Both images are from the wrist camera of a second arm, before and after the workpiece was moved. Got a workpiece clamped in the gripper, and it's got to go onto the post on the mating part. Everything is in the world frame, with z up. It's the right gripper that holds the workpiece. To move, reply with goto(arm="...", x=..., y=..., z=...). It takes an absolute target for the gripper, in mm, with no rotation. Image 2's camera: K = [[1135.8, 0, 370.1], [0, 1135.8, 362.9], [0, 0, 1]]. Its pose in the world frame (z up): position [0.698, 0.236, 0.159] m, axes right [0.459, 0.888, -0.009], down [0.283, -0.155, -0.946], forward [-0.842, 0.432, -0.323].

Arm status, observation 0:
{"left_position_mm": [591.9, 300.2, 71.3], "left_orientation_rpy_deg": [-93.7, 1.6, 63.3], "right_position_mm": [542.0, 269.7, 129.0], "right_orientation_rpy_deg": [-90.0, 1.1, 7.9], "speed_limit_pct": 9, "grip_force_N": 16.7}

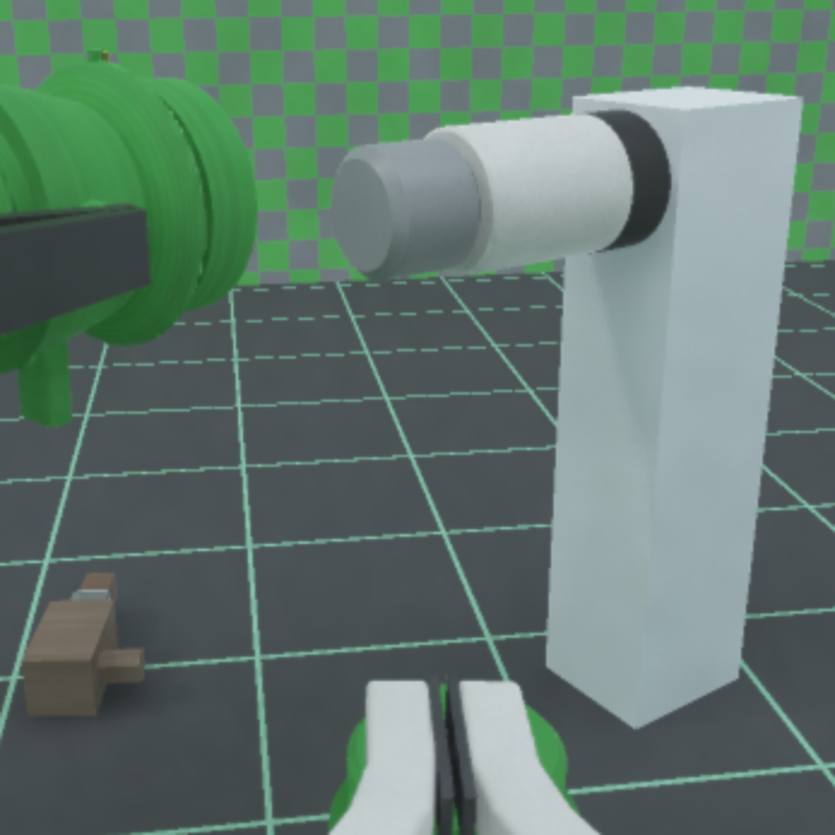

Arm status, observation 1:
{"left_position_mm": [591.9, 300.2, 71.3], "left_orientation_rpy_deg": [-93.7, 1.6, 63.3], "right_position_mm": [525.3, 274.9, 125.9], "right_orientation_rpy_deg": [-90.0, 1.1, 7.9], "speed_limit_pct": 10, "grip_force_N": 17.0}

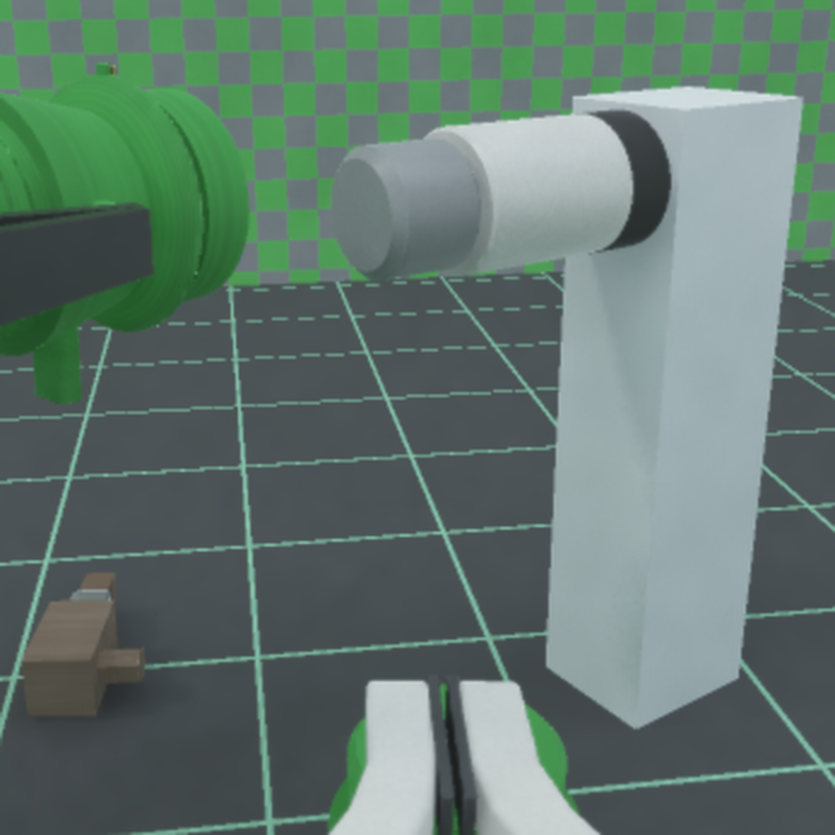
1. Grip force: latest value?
17.0 N
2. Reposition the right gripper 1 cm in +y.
goto(arm="right", x=525.3, y=284.9, z=125.9)
